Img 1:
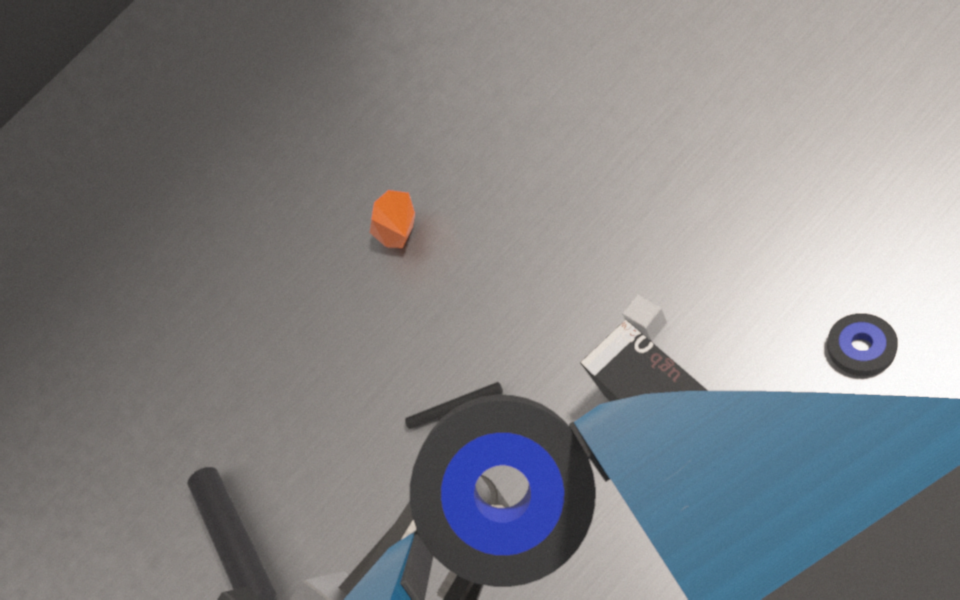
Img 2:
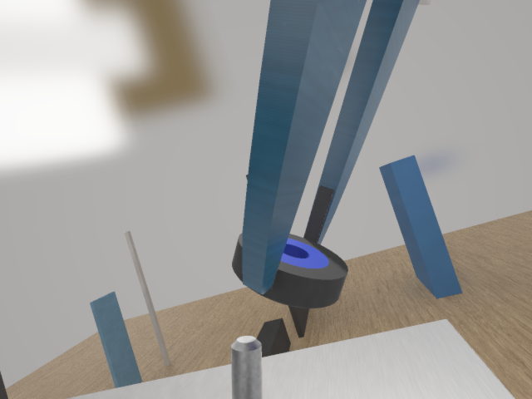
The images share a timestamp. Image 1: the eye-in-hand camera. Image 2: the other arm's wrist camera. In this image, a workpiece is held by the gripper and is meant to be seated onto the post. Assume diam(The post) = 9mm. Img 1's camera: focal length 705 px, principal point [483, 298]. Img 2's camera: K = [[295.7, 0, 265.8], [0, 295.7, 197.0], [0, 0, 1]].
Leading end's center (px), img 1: [501, 481]
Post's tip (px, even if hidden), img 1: [454, 475]
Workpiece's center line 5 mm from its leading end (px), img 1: [502, 488]
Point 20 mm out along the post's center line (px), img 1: [439, 460]
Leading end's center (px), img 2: [285, 277]
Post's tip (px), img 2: [246, 339]
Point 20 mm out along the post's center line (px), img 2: [244, 270]
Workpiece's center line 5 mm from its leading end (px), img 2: [289, 262]
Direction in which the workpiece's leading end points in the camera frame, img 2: [-0.25, 0.95, 0.18]
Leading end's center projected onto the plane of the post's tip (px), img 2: [286, 334]
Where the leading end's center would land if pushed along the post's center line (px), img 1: [508, 492]

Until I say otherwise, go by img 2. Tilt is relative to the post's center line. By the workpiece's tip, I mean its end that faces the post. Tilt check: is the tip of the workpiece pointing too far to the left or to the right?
left

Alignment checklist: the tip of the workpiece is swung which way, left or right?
left

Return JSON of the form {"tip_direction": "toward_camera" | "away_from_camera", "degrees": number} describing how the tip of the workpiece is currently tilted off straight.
{"tip_direction": "away_from_camera", "degrees": 17}

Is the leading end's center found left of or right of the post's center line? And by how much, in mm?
Right, 12 mm

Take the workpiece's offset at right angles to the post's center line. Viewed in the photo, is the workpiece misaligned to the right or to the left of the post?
Right

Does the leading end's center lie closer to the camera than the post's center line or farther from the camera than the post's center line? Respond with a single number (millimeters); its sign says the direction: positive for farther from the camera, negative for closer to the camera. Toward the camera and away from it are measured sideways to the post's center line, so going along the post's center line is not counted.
3

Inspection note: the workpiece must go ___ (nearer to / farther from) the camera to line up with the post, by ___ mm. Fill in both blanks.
Nearer to, 3 mm

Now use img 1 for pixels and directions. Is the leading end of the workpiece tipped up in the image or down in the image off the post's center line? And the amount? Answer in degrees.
Up, 23°

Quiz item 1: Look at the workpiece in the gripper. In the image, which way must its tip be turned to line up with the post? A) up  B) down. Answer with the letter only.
B

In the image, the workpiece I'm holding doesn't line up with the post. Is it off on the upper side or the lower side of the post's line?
lower

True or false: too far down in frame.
True
